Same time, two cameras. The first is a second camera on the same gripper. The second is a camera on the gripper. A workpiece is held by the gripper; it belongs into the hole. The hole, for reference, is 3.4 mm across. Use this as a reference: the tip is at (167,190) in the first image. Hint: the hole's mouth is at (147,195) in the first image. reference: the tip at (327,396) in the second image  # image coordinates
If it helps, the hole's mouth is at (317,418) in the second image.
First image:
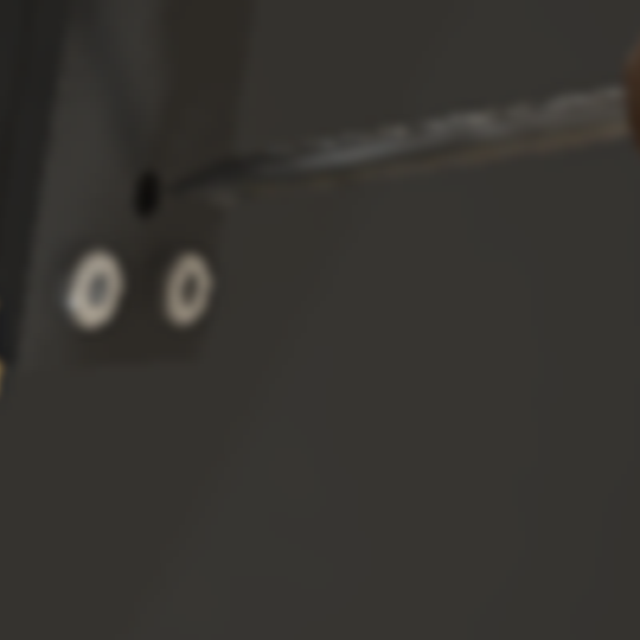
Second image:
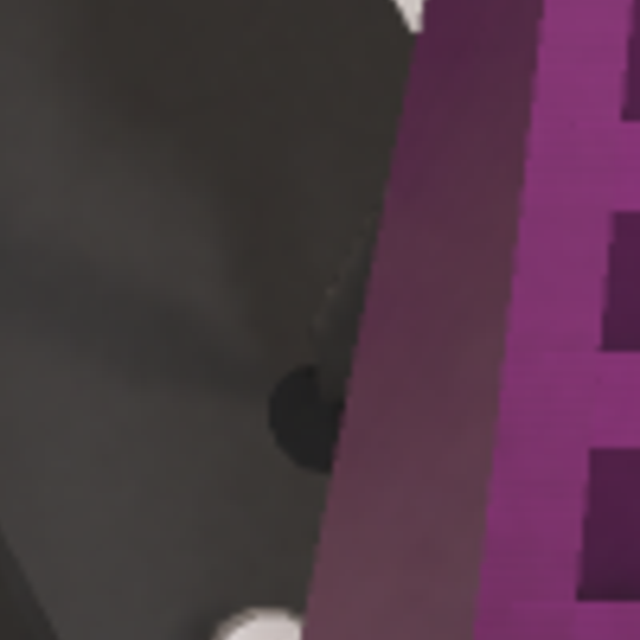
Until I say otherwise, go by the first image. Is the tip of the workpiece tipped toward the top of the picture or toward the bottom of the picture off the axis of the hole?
Down
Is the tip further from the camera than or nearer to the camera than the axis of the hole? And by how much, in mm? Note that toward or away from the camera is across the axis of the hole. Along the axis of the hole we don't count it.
Further, 0.2 mm
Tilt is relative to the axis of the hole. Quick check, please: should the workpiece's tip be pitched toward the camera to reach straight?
No
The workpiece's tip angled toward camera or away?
toward
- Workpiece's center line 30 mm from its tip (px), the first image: (596,117)
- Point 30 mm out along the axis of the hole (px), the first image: (558,268)
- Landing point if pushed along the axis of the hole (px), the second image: (314,399)
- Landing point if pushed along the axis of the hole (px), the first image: (150,186)
